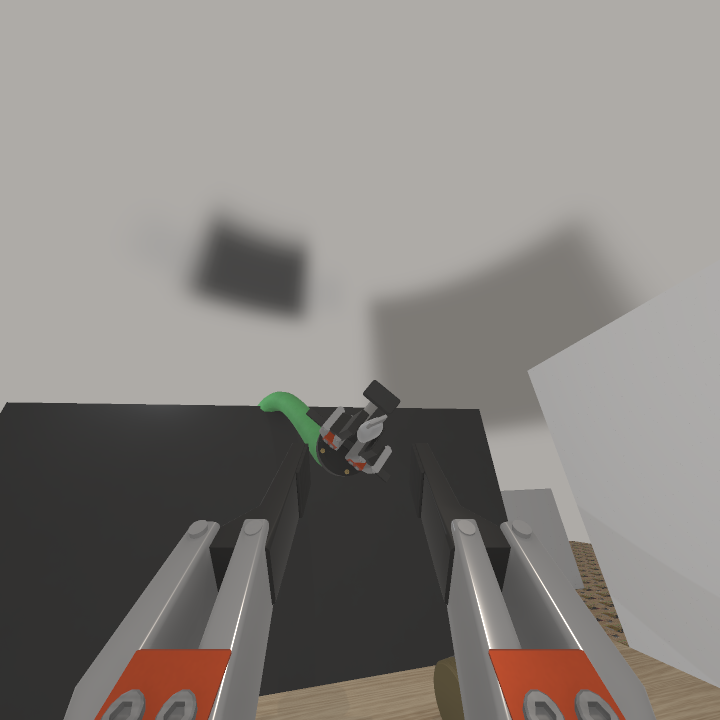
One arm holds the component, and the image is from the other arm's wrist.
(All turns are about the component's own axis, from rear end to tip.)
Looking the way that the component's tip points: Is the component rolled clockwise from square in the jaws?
No
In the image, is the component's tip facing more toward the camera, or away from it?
Toward
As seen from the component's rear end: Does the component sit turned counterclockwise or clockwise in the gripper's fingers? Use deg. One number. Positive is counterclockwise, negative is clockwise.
+28
